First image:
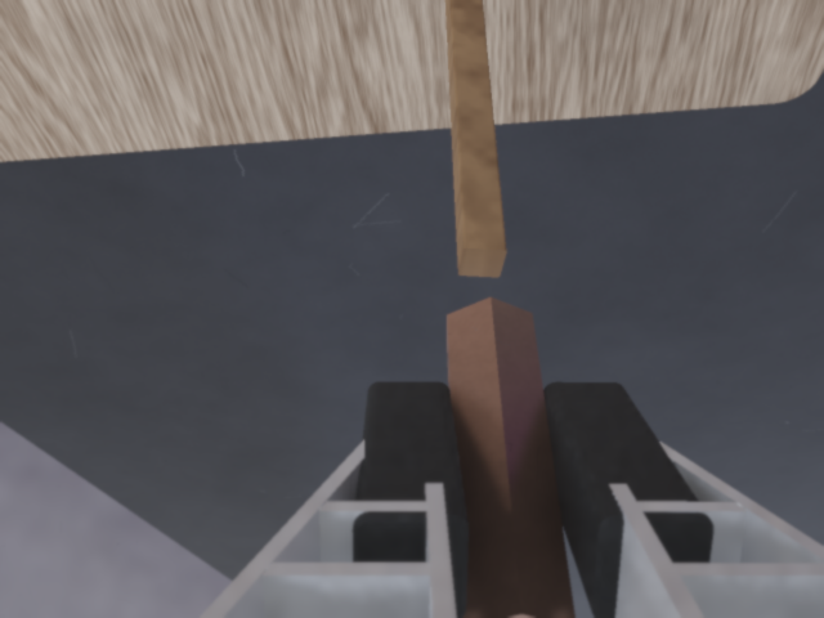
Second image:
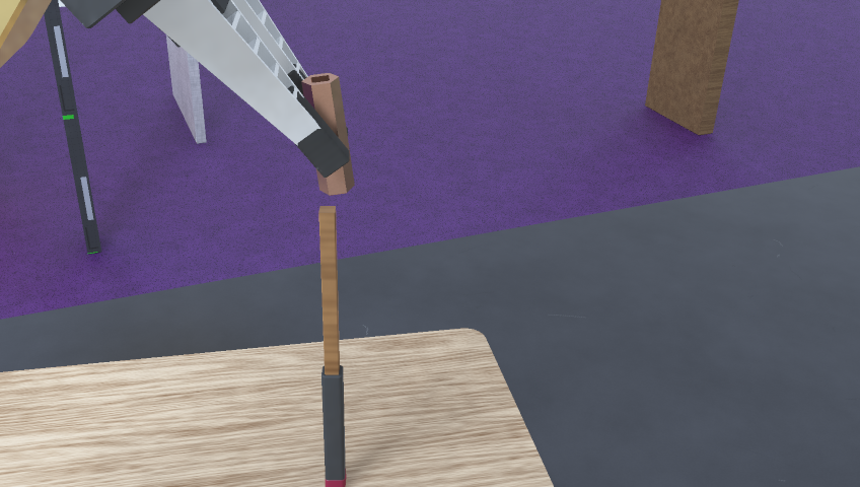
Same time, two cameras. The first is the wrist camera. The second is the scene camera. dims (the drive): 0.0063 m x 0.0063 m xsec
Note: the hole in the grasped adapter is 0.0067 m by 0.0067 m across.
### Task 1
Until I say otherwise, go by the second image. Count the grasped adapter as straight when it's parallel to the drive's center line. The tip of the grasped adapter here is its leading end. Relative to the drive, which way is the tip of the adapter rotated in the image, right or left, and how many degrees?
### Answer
Right, 7 degrees
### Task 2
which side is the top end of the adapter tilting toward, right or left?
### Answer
left
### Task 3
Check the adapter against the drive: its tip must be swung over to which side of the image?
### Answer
Left
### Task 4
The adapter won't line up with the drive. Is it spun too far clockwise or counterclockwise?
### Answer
It's spun 7° too far counterclockwise.
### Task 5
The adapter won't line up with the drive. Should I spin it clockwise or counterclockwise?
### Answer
Spin it 7° clockwise.
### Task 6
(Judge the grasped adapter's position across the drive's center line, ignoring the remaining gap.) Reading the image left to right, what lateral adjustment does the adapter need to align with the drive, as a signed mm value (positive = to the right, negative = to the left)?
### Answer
-4.2 mm
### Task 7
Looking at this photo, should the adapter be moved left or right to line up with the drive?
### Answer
It should be moved left.
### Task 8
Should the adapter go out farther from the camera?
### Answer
No
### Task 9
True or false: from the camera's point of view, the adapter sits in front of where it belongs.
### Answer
False
